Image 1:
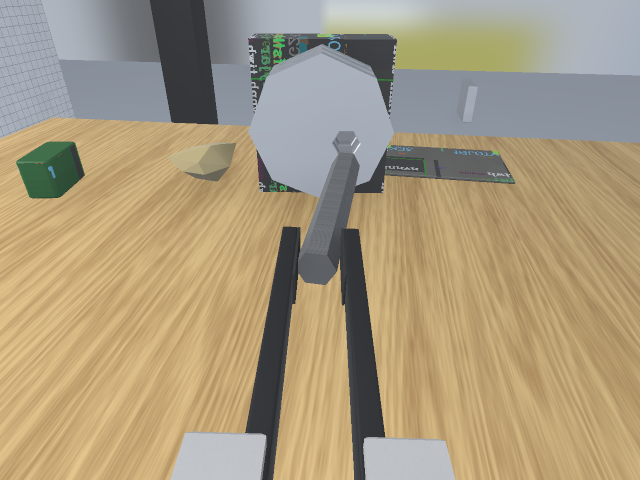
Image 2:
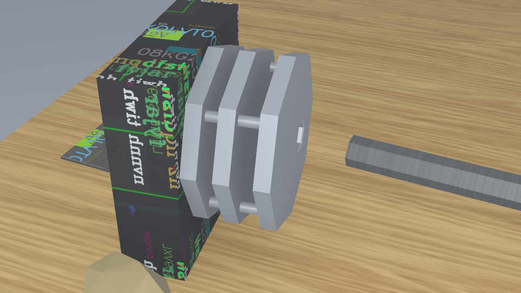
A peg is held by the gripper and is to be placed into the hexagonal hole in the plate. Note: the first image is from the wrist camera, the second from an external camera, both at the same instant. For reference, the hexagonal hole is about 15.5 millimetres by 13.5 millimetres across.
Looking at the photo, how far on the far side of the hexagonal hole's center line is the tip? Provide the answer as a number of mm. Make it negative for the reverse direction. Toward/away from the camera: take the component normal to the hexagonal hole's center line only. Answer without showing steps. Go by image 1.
+3.3
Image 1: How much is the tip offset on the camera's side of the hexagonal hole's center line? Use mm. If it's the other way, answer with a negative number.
-3.3
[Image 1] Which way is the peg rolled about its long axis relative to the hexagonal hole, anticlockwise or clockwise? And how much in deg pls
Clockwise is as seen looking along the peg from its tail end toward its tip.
1° clockwise
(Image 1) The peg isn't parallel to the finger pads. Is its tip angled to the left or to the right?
right
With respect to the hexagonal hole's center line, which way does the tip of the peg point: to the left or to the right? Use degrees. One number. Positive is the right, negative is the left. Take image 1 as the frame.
+8
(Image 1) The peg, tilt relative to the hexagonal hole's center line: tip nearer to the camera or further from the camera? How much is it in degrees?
0°
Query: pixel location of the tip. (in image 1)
[345, 164]
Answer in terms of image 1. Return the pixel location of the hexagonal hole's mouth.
[346, 143]
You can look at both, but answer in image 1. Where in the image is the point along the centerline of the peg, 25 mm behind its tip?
[340, 184]
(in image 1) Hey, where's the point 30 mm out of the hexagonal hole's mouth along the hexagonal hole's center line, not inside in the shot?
[348, 162]
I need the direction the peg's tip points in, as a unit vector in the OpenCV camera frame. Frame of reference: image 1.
[0.16, -0.53, 0.83]
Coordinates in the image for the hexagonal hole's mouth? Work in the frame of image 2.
[300, 135]
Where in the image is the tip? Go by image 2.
[349, 150]
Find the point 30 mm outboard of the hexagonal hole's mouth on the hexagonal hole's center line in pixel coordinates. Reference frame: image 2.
[362, 144]
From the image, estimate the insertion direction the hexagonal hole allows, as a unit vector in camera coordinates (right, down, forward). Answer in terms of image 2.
[-0.96, -0.14, 0.23]
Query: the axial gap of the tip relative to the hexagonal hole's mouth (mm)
24.3
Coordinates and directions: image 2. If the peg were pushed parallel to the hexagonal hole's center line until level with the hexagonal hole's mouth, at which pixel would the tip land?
[299, 142]
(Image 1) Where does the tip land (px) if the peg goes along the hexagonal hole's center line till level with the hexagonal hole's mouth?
[344, 149]
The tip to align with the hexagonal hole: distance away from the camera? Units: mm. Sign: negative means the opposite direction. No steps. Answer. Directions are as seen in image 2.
-1.1
